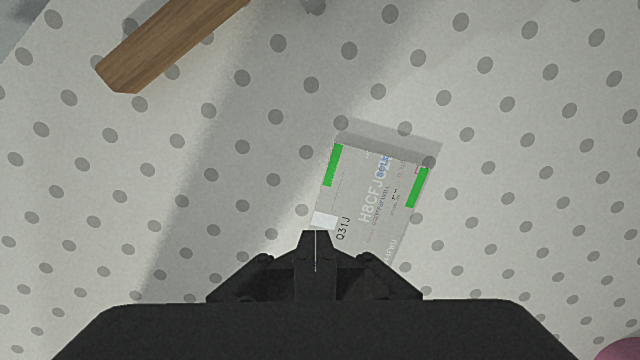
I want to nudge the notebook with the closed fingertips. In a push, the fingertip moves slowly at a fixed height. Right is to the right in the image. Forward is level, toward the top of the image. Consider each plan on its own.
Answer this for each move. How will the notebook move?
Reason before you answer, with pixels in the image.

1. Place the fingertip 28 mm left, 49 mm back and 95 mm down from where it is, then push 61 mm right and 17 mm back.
Center of mass: [357, 221]
Path: [285, 236] to [349, 251]
Looking along the push, its line passes 32 mm right of the center of mass.
Pushing on the right turns it counterclockwise.
Answer: It slides, and turns counterclockwise by about 35° (seen from above).

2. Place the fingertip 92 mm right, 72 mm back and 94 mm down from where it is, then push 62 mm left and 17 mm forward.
Center of mass: [357, 221]
Path: [410, 255] to [347, 240]
Looking along the push, its line passes 22 mm left of the center of mass.
Pushing on the left turns it clockwise.
Answer: It slides, and turns clockwise by about 25° (seen from above).

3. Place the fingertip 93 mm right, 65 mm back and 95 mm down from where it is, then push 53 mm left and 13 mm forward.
Center of mass: [357, 221]
Path: [411, 249] to [357, 238]
Looking along the push, its line passes 17 mm left of the center of mass.
Pushing on the left turns it clockwise.
Answer: It slides, and turns clockwise by about 20° (seen from above).

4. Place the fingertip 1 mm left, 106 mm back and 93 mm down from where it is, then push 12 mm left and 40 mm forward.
Center of mass: [357, 221]
Path: [314, 287] to [300, 252]
Looking along the push, its line passes 60 mm left of the center of mass.
Pushing on the left turns it clockwise.
Answer: It slides, and turns clockwise by about 20° (seen from above).

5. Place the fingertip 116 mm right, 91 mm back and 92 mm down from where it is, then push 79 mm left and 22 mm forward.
Center of mass: [357, 221]
Path: [432, 273] to [354, 254]
Looking along the push, its line passes 34 mm left of the center of mass.
Pushing on the left turns it clockwise.
Answer: It slides, and turns clockwise by about 25° (seen from above).

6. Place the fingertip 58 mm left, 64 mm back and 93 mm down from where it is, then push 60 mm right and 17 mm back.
Center of mass: [357, 221]
Path: [253, 251] to [317, 265]
Looking along the push, its line passes 55 mm right of the center of mass.
Pushing on the right turns it counterclockwise.
Answer: It slides, and turns counterclockwise by about 15° (seen from above).
